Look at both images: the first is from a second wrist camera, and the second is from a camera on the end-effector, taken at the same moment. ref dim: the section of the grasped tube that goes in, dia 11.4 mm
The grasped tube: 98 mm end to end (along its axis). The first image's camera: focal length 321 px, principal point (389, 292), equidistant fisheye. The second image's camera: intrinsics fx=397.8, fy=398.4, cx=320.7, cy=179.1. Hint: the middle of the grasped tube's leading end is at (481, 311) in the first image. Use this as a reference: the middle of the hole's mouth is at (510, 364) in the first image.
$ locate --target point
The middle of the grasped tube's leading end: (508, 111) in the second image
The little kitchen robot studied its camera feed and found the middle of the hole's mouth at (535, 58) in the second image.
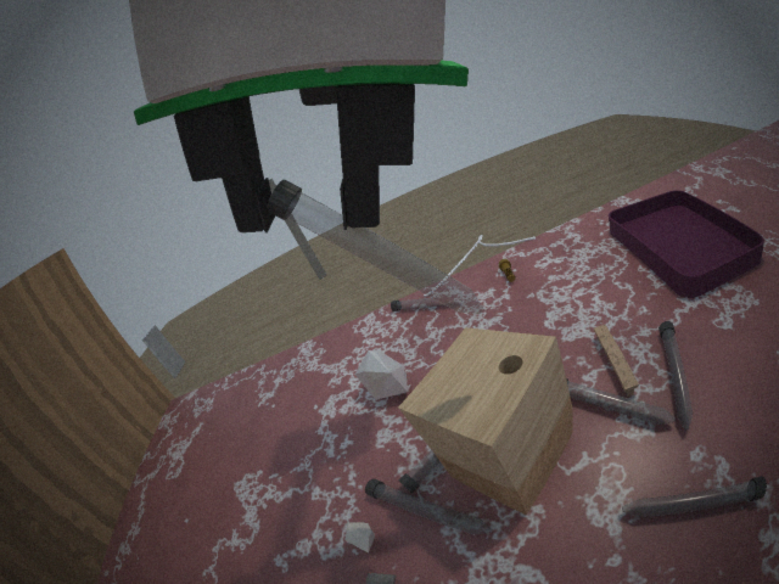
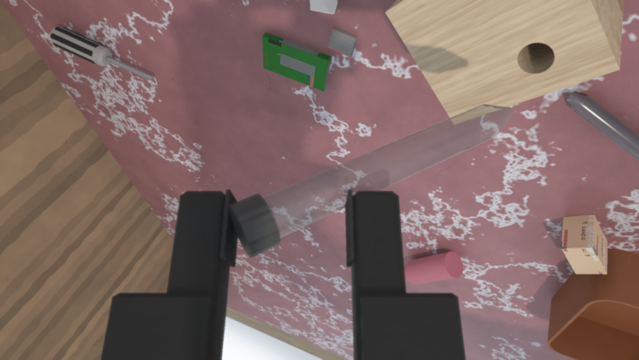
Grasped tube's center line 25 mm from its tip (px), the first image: (434, 283)
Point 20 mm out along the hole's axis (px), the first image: (498, 335)
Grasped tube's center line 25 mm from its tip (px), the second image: (454, 135)
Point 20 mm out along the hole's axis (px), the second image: (527, 84)
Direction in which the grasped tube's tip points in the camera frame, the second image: [0.86, -0.37, 0.36]
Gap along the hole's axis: 37 mm
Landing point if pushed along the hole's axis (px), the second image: (526, 60)
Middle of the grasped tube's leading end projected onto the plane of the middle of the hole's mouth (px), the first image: (506, 368)

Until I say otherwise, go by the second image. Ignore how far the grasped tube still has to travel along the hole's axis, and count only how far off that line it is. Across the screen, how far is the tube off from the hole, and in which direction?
3 mm to the left

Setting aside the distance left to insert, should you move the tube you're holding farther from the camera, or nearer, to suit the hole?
Nearer

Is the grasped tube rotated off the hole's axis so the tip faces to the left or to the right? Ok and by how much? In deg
31° right

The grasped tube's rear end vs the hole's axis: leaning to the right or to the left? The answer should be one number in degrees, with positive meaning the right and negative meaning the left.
-31

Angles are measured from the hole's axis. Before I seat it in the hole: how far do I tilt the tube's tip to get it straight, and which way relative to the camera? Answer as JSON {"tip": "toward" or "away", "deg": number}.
{"tip": "toward", "deg": 3}

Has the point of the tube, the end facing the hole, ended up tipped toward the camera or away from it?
Away from it

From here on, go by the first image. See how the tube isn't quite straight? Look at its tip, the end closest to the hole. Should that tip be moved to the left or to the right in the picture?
Left

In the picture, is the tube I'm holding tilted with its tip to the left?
No
